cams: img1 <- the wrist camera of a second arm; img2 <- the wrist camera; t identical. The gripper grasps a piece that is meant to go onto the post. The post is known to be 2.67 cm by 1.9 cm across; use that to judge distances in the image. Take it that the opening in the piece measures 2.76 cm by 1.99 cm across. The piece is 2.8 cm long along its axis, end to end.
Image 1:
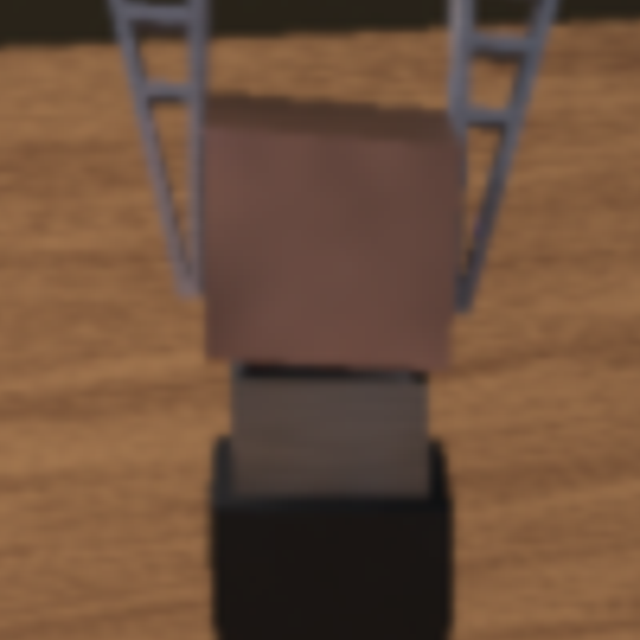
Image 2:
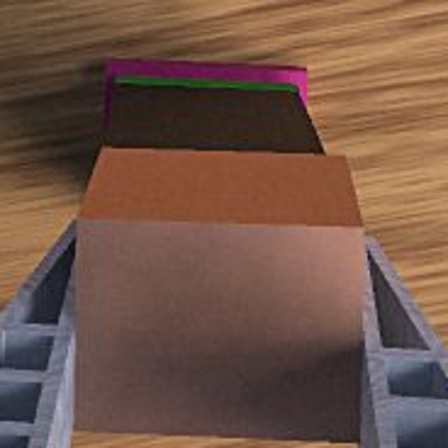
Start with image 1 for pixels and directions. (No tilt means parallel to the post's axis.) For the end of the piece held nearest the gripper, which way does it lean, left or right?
right
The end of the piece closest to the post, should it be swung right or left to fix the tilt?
It should be swung right.
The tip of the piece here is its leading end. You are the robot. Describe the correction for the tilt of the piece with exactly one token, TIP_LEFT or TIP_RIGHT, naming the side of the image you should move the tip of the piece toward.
TIP_RIGHT
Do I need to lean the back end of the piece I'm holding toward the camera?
Yes.
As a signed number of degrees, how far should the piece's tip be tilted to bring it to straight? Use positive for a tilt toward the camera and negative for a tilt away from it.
-3°
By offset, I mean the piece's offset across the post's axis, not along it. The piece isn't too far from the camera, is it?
No, it isn't.
